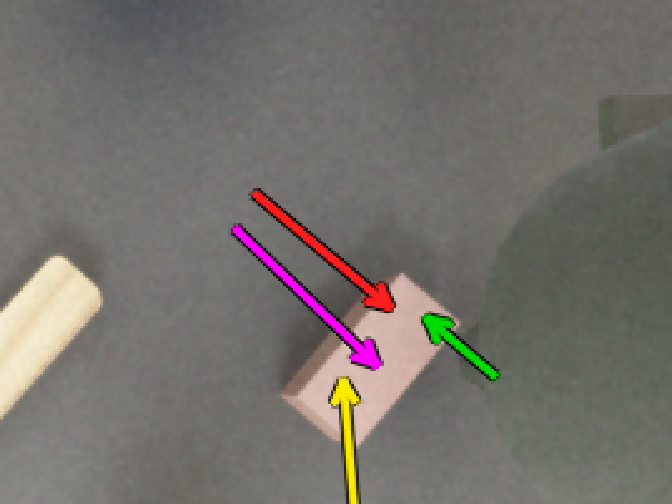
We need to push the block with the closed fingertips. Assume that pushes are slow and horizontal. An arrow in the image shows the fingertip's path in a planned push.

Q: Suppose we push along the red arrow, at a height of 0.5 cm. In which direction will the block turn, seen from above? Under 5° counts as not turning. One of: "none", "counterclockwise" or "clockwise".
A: clockwise
